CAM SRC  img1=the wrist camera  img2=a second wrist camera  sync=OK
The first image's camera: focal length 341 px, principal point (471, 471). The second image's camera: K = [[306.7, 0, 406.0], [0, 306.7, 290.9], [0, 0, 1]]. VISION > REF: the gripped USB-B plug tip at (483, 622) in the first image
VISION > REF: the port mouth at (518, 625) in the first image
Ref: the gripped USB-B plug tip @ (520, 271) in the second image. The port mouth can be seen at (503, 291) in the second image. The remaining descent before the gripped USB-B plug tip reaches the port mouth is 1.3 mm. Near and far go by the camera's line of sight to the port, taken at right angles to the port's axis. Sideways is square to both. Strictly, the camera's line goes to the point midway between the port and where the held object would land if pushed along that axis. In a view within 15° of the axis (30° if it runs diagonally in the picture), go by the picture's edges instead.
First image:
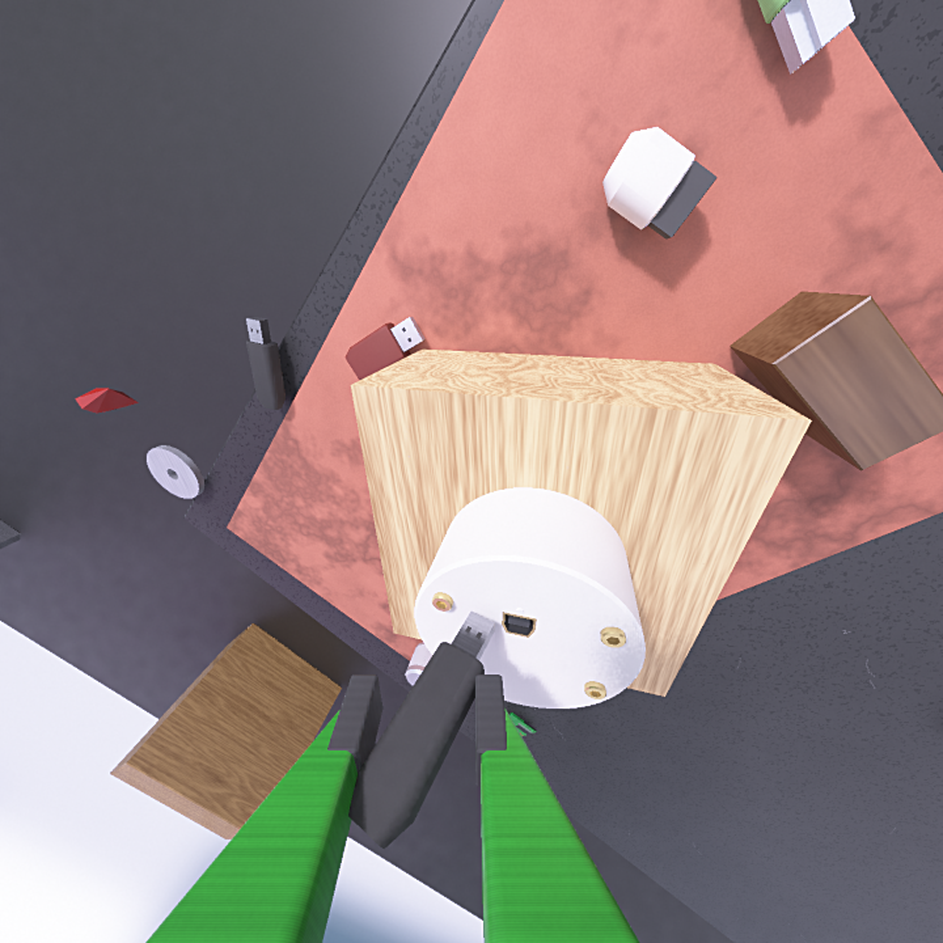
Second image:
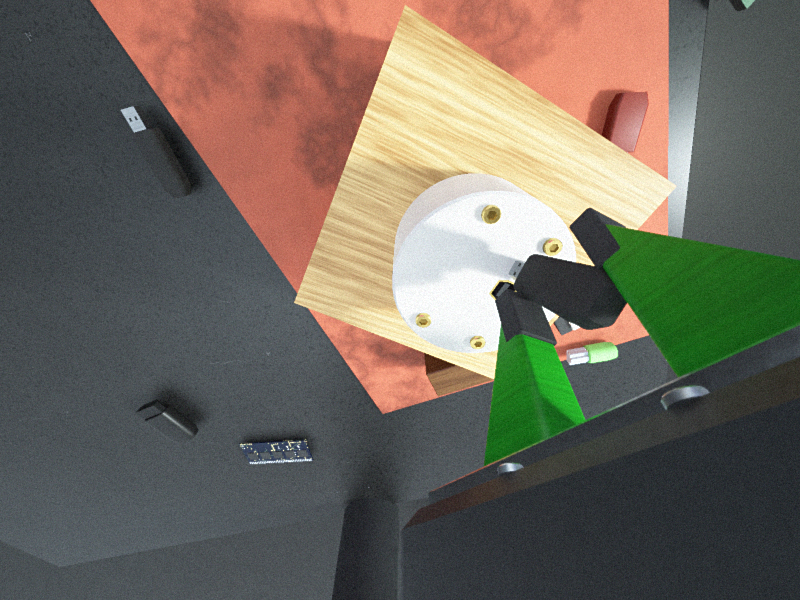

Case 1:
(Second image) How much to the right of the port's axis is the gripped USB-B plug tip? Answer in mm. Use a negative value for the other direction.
9.1

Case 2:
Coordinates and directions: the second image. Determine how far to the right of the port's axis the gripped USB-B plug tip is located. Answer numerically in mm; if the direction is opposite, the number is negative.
9.1

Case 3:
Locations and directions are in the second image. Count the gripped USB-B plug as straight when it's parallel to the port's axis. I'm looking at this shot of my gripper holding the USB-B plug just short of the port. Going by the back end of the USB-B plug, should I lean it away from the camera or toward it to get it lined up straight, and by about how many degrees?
Away from the camera, 14°

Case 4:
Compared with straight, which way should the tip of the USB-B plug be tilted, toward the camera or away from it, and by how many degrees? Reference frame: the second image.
Toward the camera, 14°

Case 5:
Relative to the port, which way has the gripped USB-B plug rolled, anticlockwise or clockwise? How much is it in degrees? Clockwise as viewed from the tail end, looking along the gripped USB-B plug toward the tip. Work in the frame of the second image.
anticlockwise, 1 degree

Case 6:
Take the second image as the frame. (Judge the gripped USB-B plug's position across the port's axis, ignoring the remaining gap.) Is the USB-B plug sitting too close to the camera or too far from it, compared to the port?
Too close

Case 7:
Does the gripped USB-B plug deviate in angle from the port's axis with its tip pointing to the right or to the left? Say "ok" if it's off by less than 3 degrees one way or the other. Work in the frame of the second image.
left
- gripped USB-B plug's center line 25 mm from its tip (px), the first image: (436, 705)
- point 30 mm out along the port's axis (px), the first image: (502, 740)
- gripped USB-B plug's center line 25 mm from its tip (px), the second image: (551, 283)
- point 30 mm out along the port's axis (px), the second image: (530, 339)
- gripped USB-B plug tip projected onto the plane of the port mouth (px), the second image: (518, 269)
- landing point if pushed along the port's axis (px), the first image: (484, 618)

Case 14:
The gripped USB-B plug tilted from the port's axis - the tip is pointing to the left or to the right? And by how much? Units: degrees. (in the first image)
right, 16 degrees

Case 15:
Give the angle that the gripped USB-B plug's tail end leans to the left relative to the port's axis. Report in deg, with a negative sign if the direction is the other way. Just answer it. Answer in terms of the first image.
16
